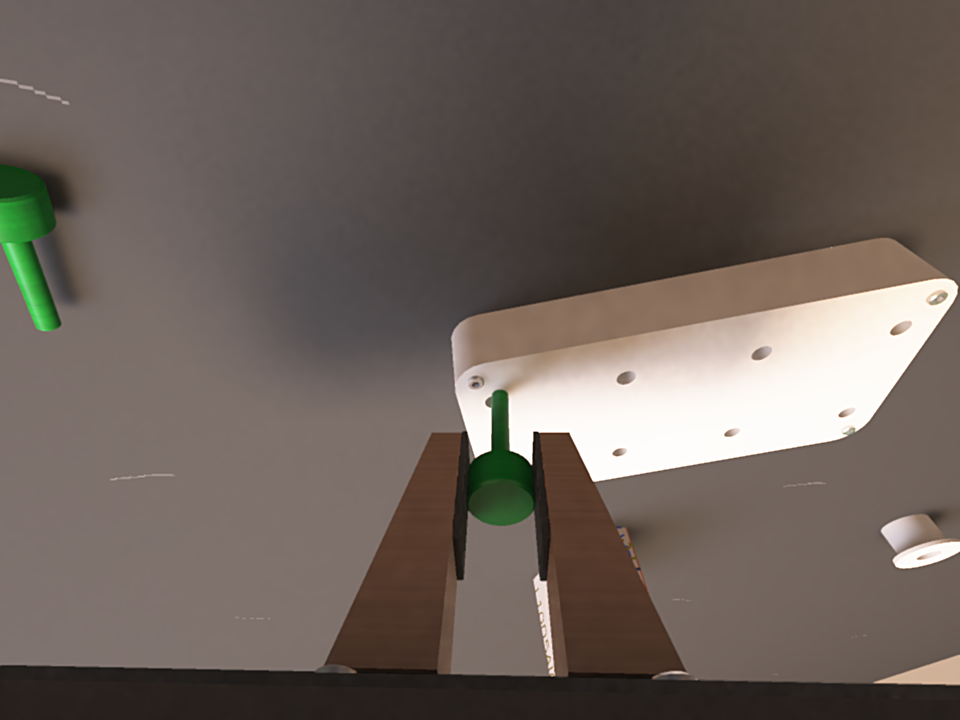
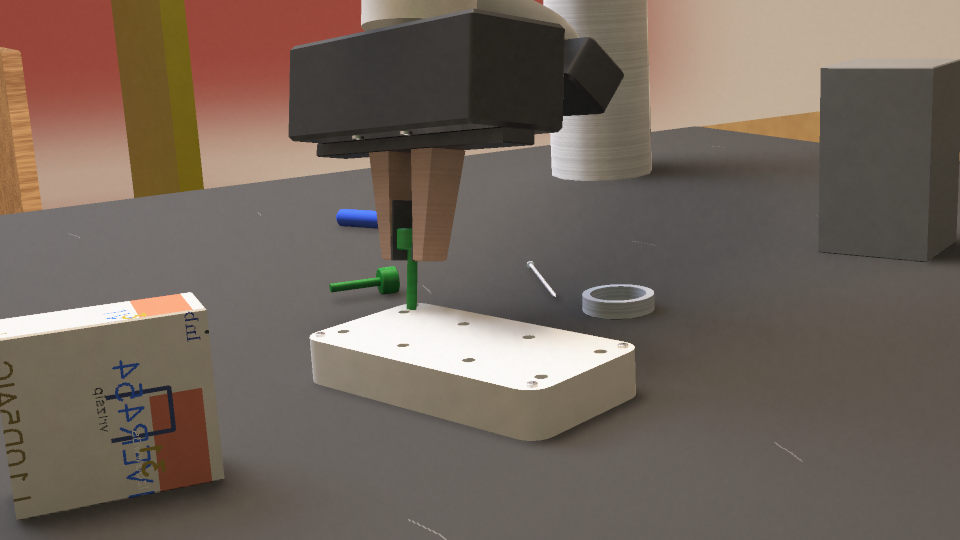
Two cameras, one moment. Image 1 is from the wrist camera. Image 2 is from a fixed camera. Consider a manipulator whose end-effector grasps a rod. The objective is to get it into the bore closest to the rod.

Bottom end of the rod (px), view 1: (500, 396)
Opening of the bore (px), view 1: (494, 402)
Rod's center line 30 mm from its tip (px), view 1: (500, 490)
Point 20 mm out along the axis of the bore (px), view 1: (505, 469)
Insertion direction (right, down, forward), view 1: [-0.10, -0.70, 0.71]
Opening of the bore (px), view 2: (404, 311)
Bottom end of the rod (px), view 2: (411, 309)
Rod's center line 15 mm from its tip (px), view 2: (412, 273)
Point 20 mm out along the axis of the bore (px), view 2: (401, 265)
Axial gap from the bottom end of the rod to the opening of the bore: 0.6 mm
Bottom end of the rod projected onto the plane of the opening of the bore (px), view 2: (411, 311)
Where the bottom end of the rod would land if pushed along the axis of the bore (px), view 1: (499, 394)
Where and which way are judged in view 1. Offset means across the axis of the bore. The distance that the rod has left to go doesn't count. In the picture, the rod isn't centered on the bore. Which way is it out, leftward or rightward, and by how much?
Rightward, 1.6 mm
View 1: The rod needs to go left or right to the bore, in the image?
Left
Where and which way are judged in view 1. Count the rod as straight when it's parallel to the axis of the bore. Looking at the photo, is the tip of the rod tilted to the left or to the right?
To the right.
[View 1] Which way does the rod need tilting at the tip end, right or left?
Left
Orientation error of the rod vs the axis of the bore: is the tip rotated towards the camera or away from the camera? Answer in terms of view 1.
Away
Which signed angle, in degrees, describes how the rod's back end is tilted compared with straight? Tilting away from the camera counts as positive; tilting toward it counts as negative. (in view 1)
-12°
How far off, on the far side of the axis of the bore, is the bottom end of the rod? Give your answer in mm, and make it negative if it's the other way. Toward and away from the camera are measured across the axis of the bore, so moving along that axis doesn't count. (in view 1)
-2.7
